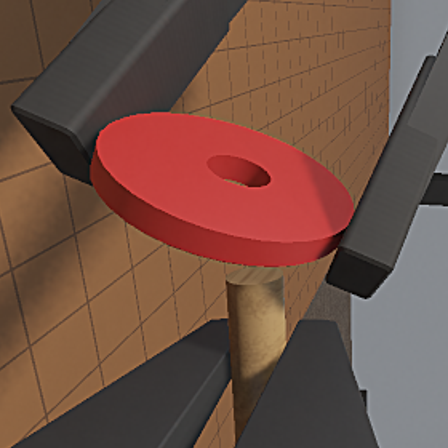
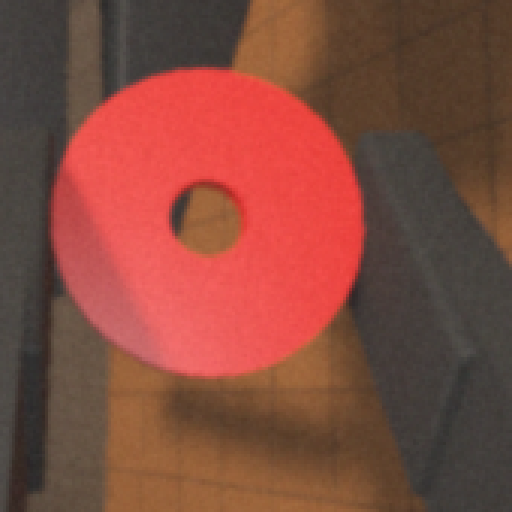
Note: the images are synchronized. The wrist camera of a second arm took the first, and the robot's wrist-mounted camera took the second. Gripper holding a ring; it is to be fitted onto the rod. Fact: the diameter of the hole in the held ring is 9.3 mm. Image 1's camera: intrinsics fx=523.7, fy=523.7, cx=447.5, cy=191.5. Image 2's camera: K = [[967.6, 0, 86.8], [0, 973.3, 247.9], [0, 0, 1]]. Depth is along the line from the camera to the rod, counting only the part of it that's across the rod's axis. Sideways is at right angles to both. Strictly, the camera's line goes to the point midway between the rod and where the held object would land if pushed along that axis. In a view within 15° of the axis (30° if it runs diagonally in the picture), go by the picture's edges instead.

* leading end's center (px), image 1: (231, 194)
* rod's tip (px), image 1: (255, 275)
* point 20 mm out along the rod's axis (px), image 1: (249, 148)
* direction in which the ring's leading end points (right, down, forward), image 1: [-0.43, 0.84, 0.32]
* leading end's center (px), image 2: (202, 225)
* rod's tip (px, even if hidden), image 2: (132, 228)
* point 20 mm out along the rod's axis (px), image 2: (213, 223)
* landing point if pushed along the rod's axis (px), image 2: (152, 228)
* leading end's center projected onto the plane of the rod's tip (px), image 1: (235, 275)

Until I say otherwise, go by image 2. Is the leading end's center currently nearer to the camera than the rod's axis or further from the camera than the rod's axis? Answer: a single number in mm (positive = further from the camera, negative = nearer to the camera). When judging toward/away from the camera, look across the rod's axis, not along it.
3

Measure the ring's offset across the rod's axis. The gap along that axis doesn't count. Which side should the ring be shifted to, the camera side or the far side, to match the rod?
The camera side, 3 mm.

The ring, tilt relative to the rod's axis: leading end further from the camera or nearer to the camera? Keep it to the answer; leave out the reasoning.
further

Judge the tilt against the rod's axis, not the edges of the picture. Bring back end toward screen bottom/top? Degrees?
Toward screen bottom, 12°

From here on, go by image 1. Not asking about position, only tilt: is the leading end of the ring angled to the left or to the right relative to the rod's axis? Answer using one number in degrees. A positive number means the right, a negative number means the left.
-19

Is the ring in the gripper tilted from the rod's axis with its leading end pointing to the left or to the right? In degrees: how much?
left, 19°
